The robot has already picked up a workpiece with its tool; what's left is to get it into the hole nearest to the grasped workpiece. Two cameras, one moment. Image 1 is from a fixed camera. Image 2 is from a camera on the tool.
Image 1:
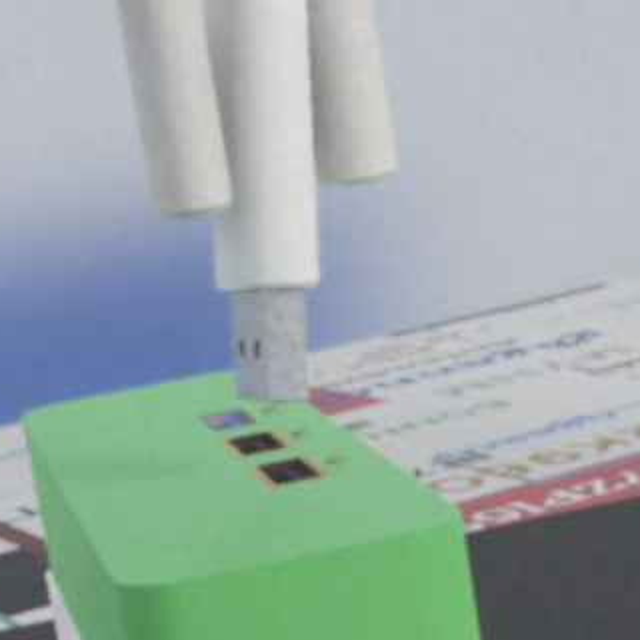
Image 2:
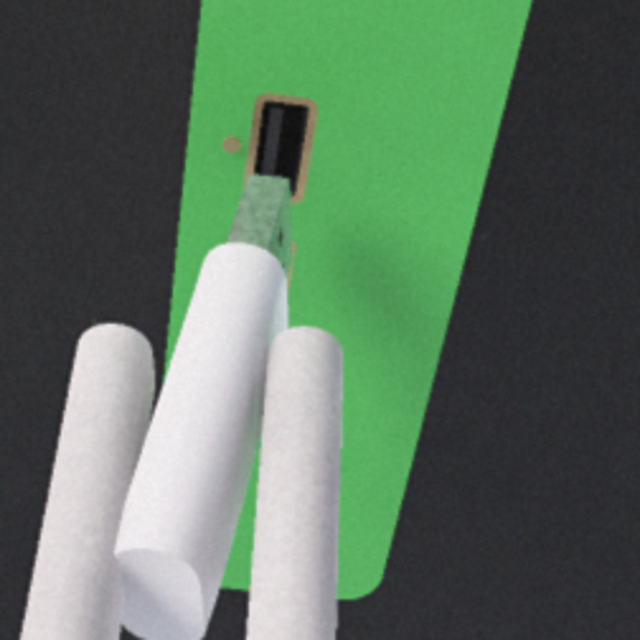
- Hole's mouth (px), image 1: (288, 471)
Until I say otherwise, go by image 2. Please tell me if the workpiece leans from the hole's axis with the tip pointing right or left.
Right
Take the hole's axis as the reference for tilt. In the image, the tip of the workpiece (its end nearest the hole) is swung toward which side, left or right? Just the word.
right
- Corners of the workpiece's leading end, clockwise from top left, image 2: (248, 172), (290, 177), (293, 259), (253, 254)
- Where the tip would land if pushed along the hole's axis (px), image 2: (274, 175)
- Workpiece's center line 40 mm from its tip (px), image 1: (254, 24)
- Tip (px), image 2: (271, 217)
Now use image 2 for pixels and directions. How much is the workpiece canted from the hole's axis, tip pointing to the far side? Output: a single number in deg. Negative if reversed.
-5
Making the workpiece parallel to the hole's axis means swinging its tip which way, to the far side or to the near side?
Far side
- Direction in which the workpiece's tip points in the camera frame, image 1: [0.04, 1.00, 0.09]
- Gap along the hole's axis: 7 mm
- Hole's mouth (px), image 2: (279, 149)
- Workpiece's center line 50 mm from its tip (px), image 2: (158, 597)
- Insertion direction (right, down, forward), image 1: [0.16, 0.97, 0.21]
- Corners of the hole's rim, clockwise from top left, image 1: (254, 466), (299, 457), (322, 476), (276, 486)
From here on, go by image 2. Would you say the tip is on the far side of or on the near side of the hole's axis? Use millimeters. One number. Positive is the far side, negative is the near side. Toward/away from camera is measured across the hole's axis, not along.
4
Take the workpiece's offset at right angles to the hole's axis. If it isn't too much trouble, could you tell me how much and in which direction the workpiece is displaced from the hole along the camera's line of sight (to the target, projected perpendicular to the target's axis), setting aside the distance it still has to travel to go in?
4 mm away from the camera
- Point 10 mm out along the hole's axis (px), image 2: (275, 206)
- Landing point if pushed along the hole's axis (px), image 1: (283, 465)
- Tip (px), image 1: (271, 400)
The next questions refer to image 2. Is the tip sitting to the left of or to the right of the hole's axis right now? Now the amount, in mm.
0 mm
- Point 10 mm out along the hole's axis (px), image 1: (272, 380)
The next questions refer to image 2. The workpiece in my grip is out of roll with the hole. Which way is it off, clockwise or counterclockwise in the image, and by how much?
Counterclockwise, by 8°.
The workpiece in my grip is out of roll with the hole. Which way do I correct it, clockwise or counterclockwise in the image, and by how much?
Clockwise, by 8°.
